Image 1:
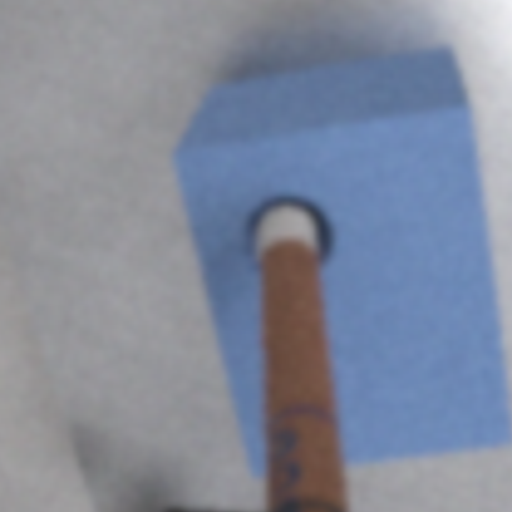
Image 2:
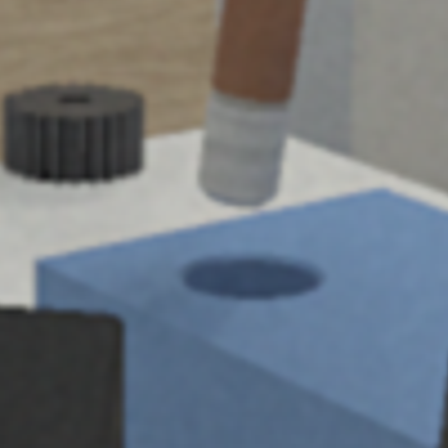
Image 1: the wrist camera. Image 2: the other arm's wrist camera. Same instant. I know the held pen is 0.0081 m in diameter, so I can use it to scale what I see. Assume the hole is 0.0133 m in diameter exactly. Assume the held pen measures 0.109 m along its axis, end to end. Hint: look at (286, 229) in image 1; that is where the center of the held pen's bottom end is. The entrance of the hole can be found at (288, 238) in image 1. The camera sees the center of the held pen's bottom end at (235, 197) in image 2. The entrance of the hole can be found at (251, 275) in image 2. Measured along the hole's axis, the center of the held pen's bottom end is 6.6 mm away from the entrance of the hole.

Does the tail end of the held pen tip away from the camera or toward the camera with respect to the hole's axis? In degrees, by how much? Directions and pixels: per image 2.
1.1° toward
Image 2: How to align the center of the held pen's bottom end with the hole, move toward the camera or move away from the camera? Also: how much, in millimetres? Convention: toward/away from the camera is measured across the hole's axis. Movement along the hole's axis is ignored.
4 mm toward
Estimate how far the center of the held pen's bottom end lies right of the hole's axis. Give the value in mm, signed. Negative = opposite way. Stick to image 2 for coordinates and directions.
-2
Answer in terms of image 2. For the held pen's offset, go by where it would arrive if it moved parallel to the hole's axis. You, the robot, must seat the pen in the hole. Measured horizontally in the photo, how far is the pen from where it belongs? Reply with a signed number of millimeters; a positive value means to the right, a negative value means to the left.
-2 mm
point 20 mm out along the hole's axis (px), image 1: (277, 293)
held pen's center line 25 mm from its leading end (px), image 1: (293, 315)
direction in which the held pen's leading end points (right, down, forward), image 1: [-0.01, -0.52, 0.85]
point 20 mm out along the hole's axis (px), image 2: (253, 73)
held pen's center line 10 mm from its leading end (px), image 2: (250, 99)
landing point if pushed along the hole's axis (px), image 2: (235, 263)
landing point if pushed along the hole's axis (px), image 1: (289, 213)
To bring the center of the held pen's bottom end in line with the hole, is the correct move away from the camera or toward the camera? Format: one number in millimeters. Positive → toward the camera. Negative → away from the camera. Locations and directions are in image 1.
-4
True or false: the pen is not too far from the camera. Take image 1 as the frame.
True
